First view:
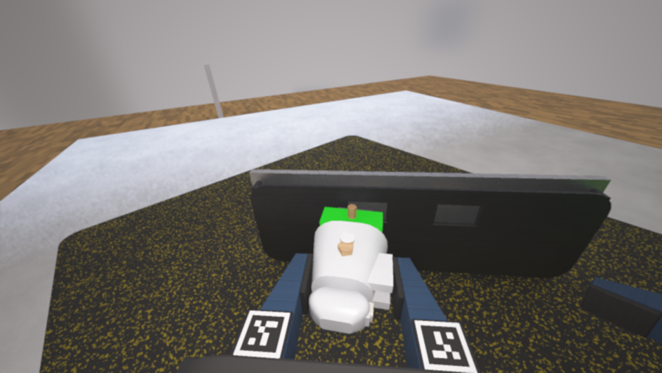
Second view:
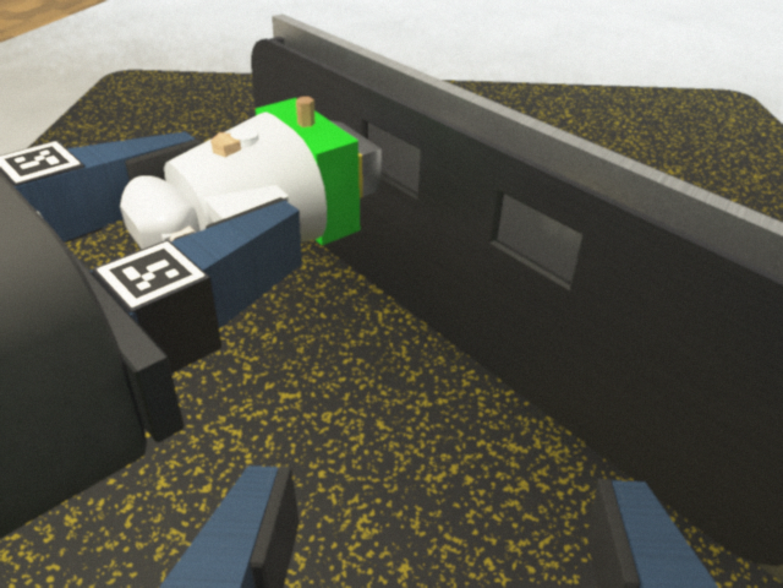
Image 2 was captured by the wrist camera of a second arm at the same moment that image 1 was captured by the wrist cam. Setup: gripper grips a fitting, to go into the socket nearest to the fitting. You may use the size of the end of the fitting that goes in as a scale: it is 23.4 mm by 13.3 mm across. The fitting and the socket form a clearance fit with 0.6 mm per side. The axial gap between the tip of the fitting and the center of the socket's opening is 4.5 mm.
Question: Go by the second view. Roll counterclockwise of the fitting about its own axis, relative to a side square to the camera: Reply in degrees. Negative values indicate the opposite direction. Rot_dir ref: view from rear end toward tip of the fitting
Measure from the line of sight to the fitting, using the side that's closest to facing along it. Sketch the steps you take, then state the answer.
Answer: Across its tip, its midline runs from (360, 135) to (361, 170)
Square to the camera, that would run from (355, 134) to (367, 171)
So it's rolled about 32° clockwise
Answer: -32

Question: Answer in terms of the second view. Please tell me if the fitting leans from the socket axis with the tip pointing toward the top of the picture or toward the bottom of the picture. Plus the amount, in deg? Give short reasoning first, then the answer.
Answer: Tip at (361, 152)
50 mm back along its center line: (204, 204)
If it were straight, that would be at (209, 206)
The difference has a component of 4.0 px toward the top of the picture
At about 3.94 px/mm, that's 4.0 / 3.94 = 1.0 mm
Its rear end leans asin(1.0 / 50) = 1° that way, so its tip points toward the bottom of the picture
Answer: down, 1°

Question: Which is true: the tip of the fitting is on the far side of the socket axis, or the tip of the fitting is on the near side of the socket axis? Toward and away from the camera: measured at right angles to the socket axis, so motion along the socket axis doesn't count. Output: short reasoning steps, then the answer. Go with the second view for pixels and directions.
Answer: The second view: tip at (361, 152), socket at (389, 158)
The first view: tip at (354, 215), socket at (367, 212)
Let g be the gap along the axis, d the offset away from the second view's camera, and s the offset downward in the second view
s ≈ -4.3 mm
In the second view it looks 7.3 mm out along the axis: 0.81 g + 0.59 d + 0.01 s = 7.3
In the first view it looks -7.5 mm across the axis (right is positive): -0.86 d + 0.51 s = -7.5
Solving: g = 4.6 mm, d = 6.2 mm
Answer: far side

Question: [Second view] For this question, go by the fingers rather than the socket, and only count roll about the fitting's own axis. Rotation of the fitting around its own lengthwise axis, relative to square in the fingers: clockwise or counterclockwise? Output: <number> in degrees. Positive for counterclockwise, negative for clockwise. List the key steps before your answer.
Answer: Across its tip, its midline runs from (360, 135) to (361, 170)
Square in the fingers, that would run from (360, 135) to (361, 170)
So it's rolled about 0°
Answer: 0

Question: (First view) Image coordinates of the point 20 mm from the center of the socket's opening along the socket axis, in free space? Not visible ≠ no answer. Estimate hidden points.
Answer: (367, 233)

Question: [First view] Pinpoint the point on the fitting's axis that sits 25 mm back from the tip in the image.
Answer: (350, 244)

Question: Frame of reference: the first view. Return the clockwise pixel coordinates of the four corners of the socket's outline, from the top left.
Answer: (347, 202), (387, 203), (385, 221), (347, 220)

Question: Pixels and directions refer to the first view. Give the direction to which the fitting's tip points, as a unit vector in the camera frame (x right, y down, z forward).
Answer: [0.18, -0.54, 0.82]

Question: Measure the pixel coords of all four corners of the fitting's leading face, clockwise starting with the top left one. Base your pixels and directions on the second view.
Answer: (342, 122), (381, 148), (380, 184), (343, 156)

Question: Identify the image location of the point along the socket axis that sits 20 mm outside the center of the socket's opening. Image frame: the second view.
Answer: (334, 178)

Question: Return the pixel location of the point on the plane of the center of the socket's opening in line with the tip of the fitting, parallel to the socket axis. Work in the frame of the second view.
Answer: (372, 148)

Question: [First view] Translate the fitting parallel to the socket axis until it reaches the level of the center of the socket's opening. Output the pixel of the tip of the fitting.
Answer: (355, 211)

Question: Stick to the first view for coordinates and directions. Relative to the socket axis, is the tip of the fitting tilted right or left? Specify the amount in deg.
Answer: right, 4°

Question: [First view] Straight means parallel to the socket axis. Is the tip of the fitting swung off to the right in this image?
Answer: Yes.
